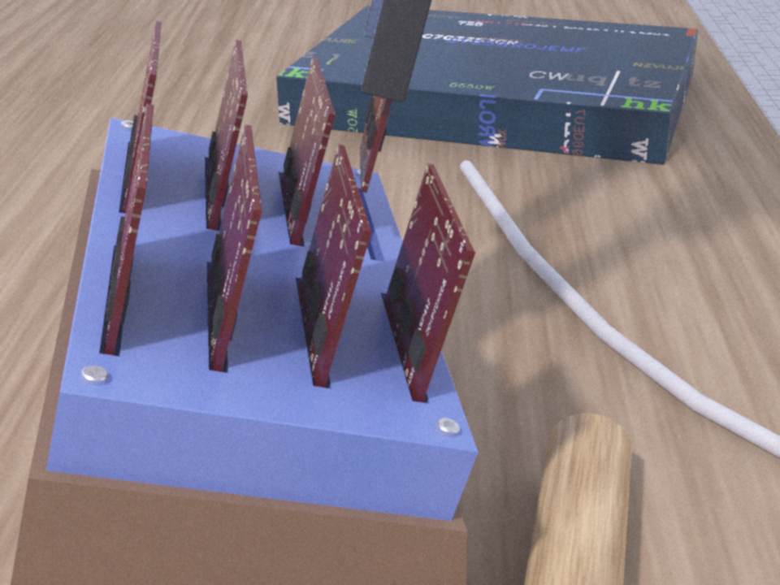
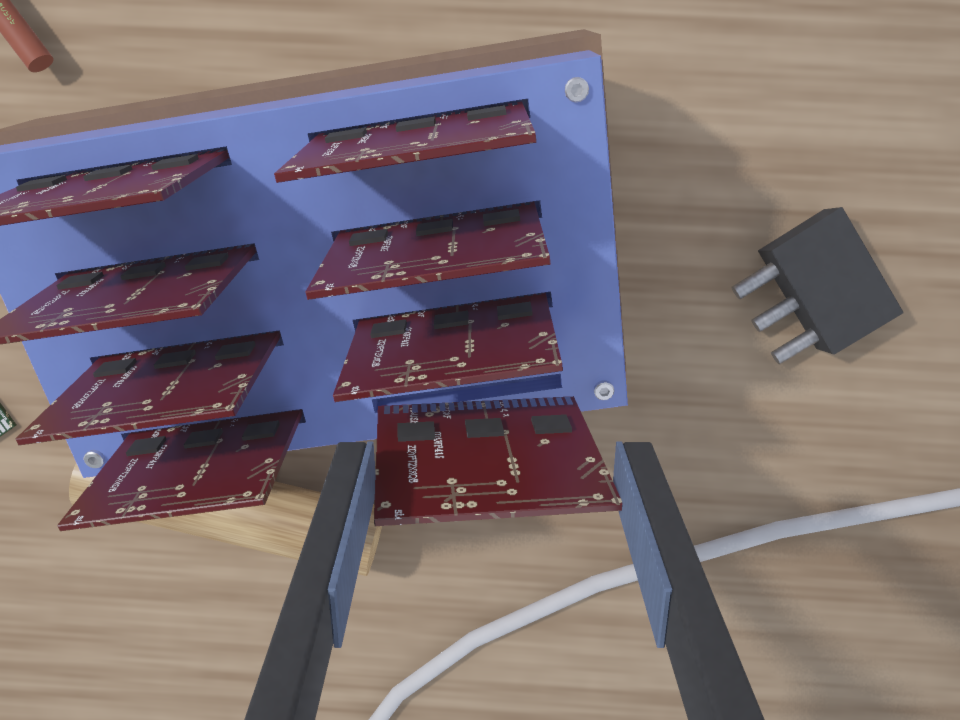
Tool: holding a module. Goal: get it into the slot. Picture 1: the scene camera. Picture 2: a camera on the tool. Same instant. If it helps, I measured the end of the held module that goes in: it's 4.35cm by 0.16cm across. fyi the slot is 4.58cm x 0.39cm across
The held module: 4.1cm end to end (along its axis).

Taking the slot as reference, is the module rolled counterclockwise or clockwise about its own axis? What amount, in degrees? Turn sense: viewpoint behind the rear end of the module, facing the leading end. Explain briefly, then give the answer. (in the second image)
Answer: Across its leading end, its midline runs from (379, 408) to (572, 399)
Matched to the slot, that would run from (381, 421) to (571, 386)
So it's rolled about 9° clockwise
Answer: Clockwise, 9°

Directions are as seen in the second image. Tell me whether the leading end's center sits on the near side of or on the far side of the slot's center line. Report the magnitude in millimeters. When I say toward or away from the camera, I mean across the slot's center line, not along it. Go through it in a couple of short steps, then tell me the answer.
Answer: The second image: leading end at (476, 403), slot at (466, 393)
The first image: leading end at (362, 169), slot at (366, 221)
Let g be the gap along the axis, d the offset away from the second image's camera, and s the offset to the right in the second image
s ≈ 2.4 mm
In the second image it looks 2.2 mm out along the axis: 0.47 g + 0.88 d - 0.01 s = 2.2
In the first image it looks 13.1 mm out along the axis: 0.92 g + 0.03 d + 0.39 s = 13.1
Solving: g = 13.4 mm, d = -4.6 mm
Answer: Near side, 4.6 mm

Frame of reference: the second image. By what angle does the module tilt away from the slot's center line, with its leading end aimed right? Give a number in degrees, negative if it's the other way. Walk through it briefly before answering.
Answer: Leading end at (476, 403)
30 mm back along its center line: (493, 480)
If it were straight, that would be at (477, 481)
The difference has a component of 15.8 px right
At about 5.36 px/mm, that's 15.8 / 5.36 = 2.9 mm
Its rear end leans asin(2.9 / 30) = 6° that way, so its leading end points left
Answer: -6

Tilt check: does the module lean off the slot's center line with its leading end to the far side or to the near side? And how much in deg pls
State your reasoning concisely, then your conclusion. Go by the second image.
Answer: If it were straight, the module would be seen about 29° from end-on
It's seen about 29° from end-on
Its rear end leans 29 - 29 = 0°
Answer: 0°
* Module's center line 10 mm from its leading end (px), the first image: (372, 133)
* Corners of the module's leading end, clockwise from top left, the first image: (359, 148), (364, 149), (366, 193), (360, 191)
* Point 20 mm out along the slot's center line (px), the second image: (465, 437)
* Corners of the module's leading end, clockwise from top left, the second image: (379, 405), (572, 395), (572, 402), (379, 411)
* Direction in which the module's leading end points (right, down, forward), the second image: [-0.10, -0.42, 0.90]
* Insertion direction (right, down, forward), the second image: [-0.01, -0.43, 0.90]
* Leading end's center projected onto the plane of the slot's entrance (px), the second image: (476, 376)
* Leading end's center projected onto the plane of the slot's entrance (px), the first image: (349, 213)
